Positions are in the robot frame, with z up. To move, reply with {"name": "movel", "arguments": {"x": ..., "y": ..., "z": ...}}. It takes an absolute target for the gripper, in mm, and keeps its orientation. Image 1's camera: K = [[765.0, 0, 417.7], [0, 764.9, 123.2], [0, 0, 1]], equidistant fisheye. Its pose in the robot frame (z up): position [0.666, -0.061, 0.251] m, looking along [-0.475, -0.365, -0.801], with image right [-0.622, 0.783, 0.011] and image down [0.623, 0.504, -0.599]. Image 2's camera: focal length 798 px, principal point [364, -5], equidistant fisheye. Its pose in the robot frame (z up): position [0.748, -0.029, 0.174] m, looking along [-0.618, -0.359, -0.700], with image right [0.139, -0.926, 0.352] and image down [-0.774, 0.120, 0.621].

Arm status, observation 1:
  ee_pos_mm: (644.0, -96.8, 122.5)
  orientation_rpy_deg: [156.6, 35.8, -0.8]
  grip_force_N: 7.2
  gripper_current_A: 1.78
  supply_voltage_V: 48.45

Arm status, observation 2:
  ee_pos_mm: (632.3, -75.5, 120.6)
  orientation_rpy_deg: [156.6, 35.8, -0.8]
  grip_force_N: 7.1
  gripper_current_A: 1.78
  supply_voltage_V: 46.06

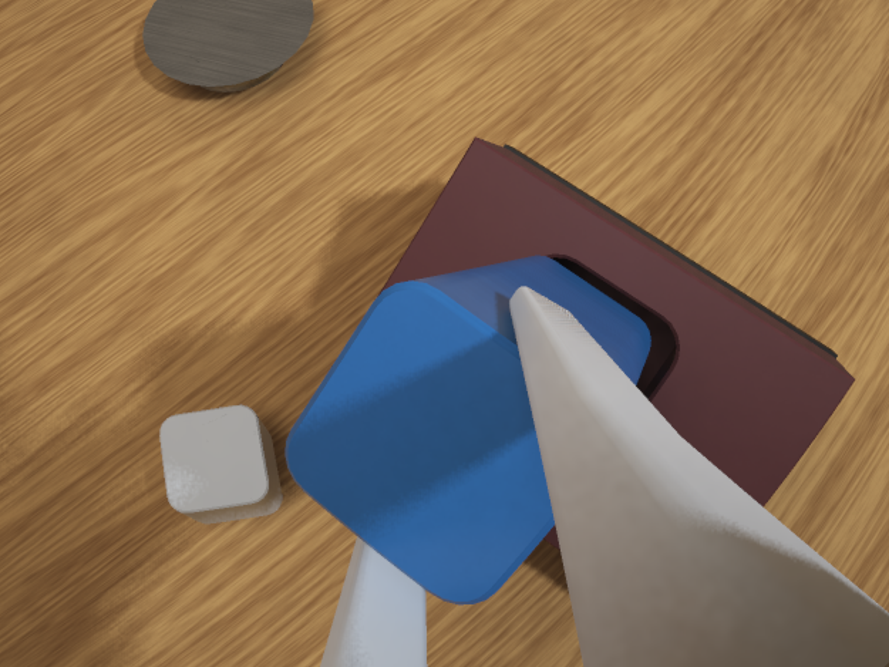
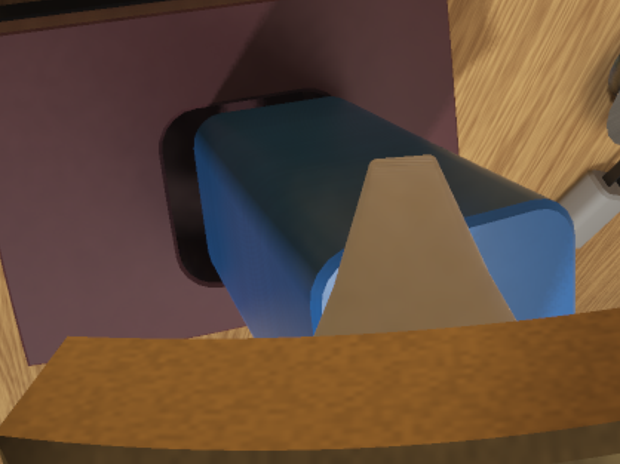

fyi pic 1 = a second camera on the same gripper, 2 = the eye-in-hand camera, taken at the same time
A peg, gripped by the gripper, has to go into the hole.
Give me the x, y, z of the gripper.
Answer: (632.3, -75.5, 120.6)
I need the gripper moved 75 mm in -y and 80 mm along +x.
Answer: {"name": "movel", "arguments": {"x": 712.3, "y": -150.5, "z": 120.6}}
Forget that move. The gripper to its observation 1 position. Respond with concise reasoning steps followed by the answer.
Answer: Now at (632.3, -75.5, 120.6)
Move by (11.7, -21.3, 1.9)
x: 632.3 + 11.7 = 644.0
y: -75.5 - 21.3 = -96.8
z: 120.6 + 1.9 = 122.5
Answer: {"name": "movel", "arguments": {"x": 644.0, "y": -96.8, "z": 122.5}}
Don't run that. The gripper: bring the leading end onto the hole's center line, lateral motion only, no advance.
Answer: {"name": "movel", "arguments": {"x": 632.0, "y": -70.3, "z": 120.8}}
